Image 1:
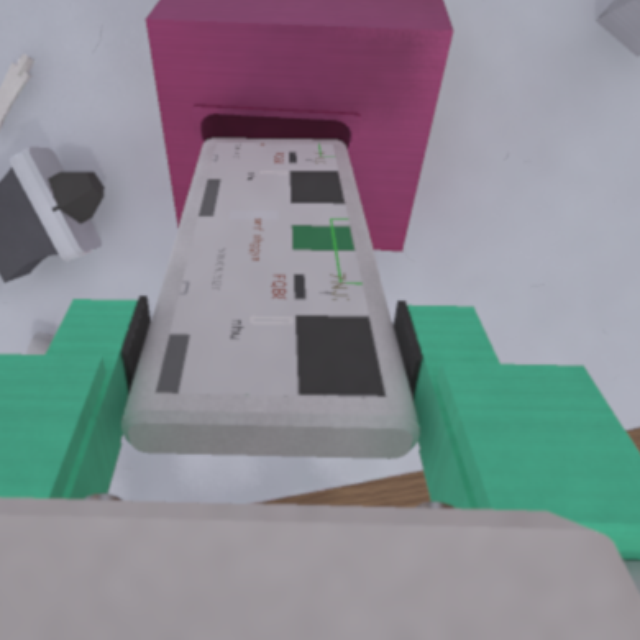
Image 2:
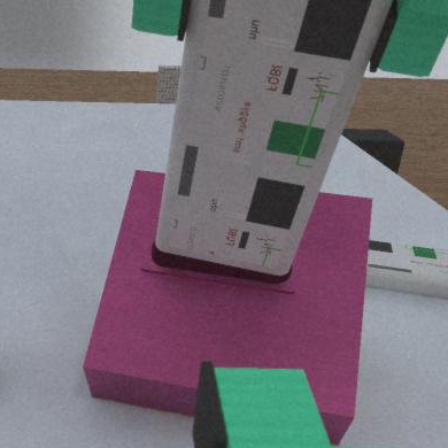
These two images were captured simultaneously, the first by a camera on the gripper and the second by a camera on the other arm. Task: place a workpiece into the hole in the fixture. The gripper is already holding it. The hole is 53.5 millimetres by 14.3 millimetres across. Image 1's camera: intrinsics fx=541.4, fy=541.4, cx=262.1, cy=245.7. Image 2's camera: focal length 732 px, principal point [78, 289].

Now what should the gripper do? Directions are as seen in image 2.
Tilt the workpiece's tail end 7° left and 9° to the near side, pivoting on its tip. Shift the workpiece 2.6 mm to the far side. Then slide it straight in.
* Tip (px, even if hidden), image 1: [274, 152]
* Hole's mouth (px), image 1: [274, 135]
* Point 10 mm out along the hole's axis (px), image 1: [271, 151]
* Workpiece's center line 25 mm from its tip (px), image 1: [273, 185]
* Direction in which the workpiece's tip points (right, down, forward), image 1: [0.02, -0.55, 0.83]
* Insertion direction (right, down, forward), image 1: [0.12, -0.68, 0.72]
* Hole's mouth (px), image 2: [220, 258]
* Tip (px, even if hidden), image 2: [221, 255]
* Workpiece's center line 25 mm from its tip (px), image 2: [233, 208]
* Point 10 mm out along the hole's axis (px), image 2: [221, 244]
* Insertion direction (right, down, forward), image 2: [0.13, 0.49, 0.86]
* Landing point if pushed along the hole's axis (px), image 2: [220, 264]
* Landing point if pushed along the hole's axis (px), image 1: [276, 141]
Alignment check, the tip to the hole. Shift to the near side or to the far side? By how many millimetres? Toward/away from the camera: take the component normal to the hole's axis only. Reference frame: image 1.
2.4 mm to the near side
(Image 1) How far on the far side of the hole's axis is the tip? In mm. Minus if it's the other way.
2.4
